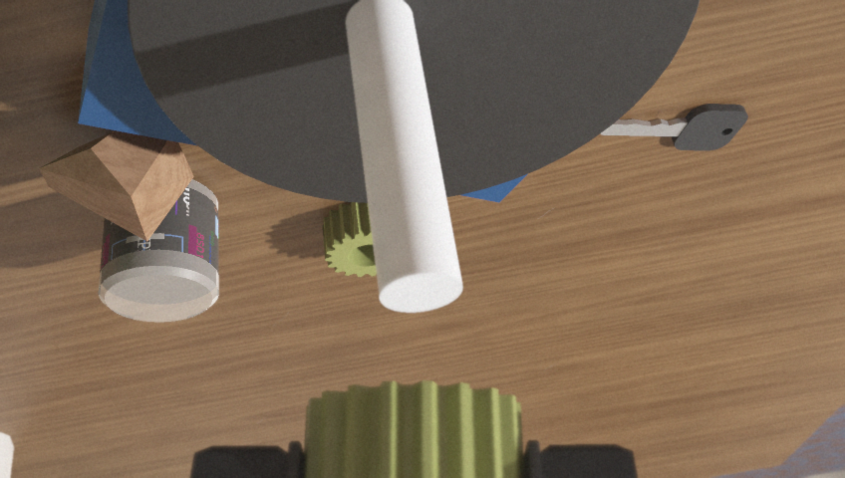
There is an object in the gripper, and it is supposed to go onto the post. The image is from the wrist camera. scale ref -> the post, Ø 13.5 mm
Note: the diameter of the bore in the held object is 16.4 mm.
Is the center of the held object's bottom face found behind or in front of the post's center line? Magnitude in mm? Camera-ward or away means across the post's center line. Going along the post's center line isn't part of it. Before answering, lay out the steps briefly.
Leading end at (413, 407), post at (421, 293)
Gap along the axis ≈ 17.0 mm
Pushed straight on, it lands at (400, 309)
Its miss has a component of 12.9 px away from the viewer
Scale that way ≈ 2.68 px/mm
Offset = 12.9 / 2.68 = 4.8 mm
Answer: behind, 4.8 mm
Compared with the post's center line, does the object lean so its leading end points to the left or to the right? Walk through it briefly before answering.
Leading end at (413, 407)
10 mm back along its center line: (413, 473)
If it were straight, that would be at (422, 471)
The difference has a component of 9.1 px to the left
At about 6.68 px/mm, that's 9.1 / 6.68 = 1.4 mm
Its back end leans asin(1.4 / 10) = 8° that way, so its leading end points to the right
Answer: right
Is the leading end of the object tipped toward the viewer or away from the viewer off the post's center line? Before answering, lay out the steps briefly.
If it were straight, the object would be seen about 71° from end-on
It's seen about 78° from end-on
Its back end leans 78 - 71 = 7° away from the viewer, so its leading end points toward the viewer
Answer: toward
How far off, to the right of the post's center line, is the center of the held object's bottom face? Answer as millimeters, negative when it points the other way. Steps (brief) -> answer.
Leading end at (413, 407), post at (421, 293)
Gap along the axis ≈ 17.0 mm
Pushed straight on, it lands at (400, 309)
Its miss has a component of 23.1 px to the left
Scale that way ≈ 6.1 px/mm
Offset = 23.1 / 6.1 = 3.8 mm
Answer: -3.8
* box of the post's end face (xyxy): [379, 273, 462, 312]
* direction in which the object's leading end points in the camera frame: [-0.01, -0.91, 0.42]
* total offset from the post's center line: 6.1 mm
